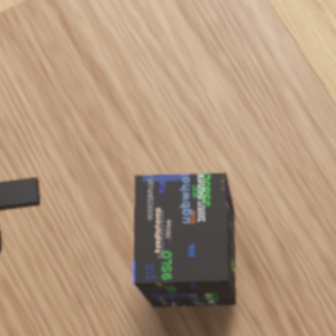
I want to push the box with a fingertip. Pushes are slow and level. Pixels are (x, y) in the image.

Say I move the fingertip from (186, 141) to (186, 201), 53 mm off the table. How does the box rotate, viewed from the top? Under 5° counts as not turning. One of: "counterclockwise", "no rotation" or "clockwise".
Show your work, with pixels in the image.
In the image, it goes mostly down.
The center of mass is at (188, 243). Projected to the push's height, it's at (185, 238).
The push's line passes through the center of mass.
Pushing down, through the center of mass, slides it with almost no turn.
Answer: no rotation
